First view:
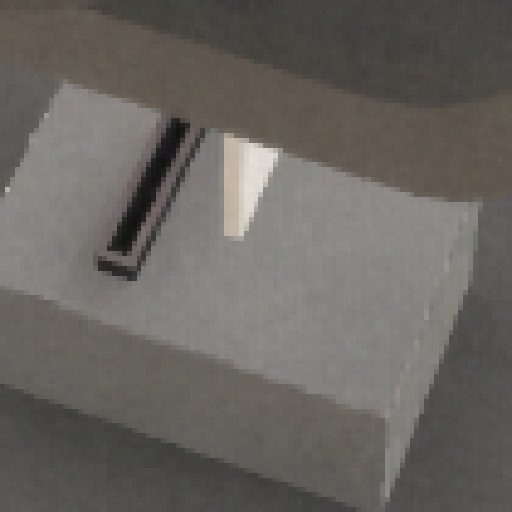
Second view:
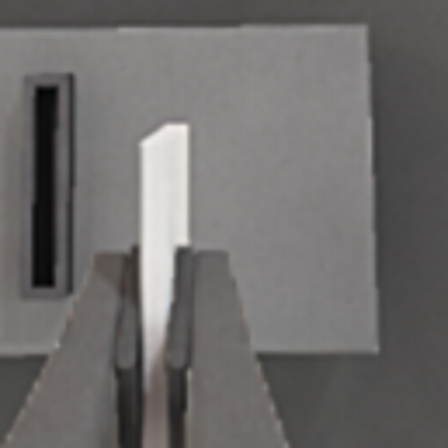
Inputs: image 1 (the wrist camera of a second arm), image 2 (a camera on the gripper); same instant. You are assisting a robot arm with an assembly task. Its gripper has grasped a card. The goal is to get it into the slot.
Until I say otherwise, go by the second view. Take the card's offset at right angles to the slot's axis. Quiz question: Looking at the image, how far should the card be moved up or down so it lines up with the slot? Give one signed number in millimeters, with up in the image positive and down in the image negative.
+4 mm
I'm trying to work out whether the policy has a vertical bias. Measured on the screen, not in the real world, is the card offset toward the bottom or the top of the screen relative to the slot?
Bottom
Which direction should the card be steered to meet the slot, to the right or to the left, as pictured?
It should be steered to the left.
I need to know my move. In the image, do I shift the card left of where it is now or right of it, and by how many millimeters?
Left of it, 18 mm
